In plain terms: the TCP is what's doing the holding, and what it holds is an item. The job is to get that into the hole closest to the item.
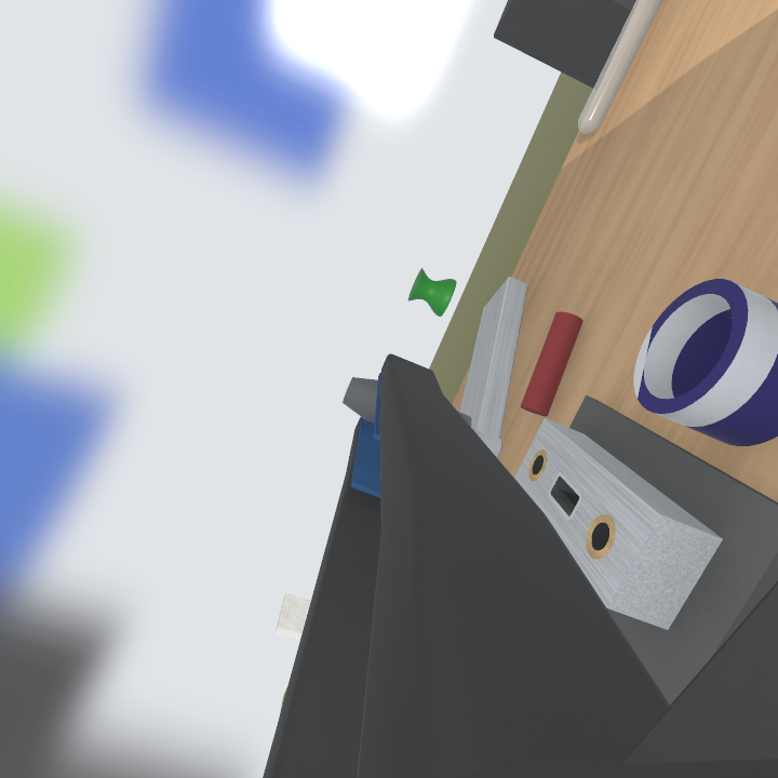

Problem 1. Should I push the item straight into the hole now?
Yes. It's lined up and straight, so guide it straight in.
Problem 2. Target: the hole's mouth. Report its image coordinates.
(537, 465)
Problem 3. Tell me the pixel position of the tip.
(499, 449)
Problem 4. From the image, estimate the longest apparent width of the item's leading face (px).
14
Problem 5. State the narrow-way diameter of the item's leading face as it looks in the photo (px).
5
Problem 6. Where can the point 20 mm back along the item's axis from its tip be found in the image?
(431, 423)
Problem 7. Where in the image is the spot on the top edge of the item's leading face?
(501, 443)
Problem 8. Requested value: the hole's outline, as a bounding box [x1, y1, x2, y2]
[532, 455, 543, 475]
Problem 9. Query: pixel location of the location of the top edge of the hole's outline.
(541, 455)
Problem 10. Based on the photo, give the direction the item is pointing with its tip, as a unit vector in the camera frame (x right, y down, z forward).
[0.92, 0.37, 0.13]
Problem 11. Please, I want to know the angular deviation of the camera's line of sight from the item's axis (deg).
69
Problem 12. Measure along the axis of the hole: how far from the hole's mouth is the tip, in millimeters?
12 mm
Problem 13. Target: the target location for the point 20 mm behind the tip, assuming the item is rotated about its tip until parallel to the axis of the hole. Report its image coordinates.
(431, 423)
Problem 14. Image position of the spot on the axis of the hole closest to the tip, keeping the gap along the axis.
(499, 449)
